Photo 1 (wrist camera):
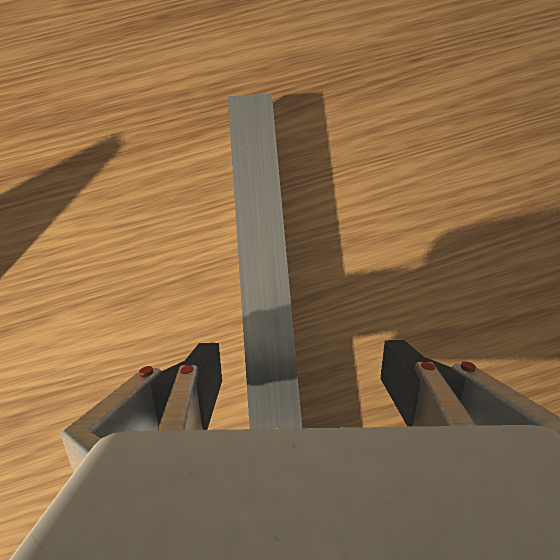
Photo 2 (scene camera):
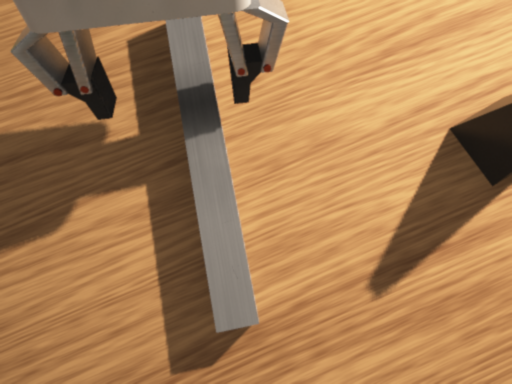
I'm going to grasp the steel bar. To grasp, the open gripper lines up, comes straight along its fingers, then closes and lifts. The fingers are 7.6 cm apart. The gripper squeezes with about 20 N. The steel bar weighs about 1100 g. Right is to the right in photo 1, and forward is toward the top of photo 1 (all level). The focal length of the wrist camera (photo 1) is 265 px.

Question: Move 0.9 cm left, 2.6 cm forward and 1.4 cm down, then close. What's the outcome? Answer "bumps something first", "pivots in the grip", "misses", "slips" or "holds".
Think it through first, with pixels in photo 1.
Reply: Open fingertips: (210, 307) and (352, 305)
Their height above the table: 1.4 cm
Way in: clear.
The fingers overlap it by 1.8 cm from their tips.
Width at the pads: 2.6 cm
Once gripped, the pads press on it head-on.
Weight: about 1100 g
Center of mass: (267, 300)
The pads can hold that.
Answer: holds
